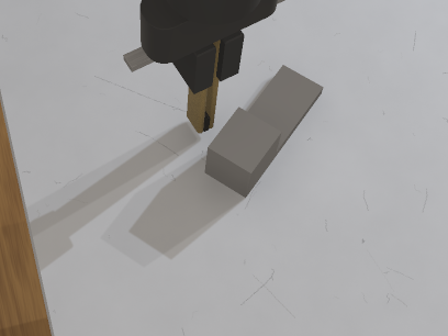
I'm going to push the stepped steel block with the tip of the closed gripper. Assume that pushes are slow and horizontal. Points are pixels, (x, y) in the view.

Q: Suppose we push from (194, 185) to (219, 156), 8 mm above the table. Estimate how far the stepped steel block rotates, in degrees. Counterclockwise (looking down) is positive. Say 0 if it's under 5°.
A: -12
